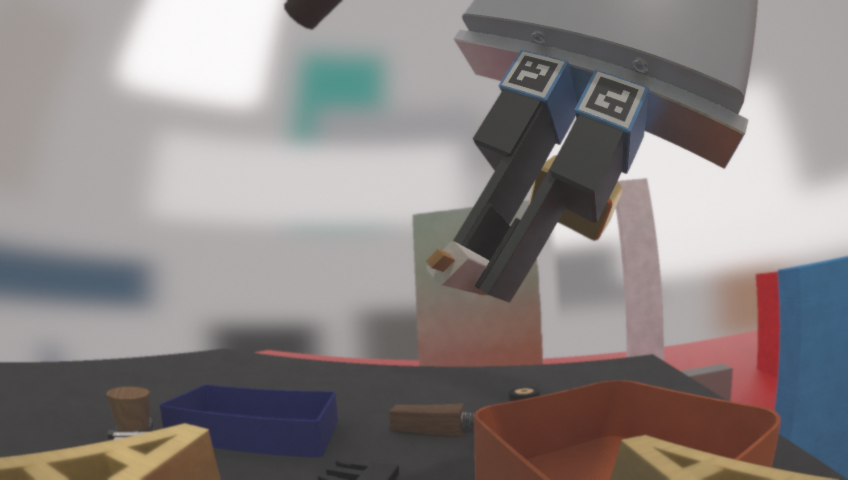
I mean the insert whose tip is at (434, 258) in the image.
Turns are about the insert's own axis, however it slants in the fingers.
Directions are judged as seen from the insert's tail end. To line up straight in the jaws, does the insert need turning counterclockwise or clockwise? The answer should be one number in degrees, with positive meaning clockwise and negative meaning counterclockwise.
15
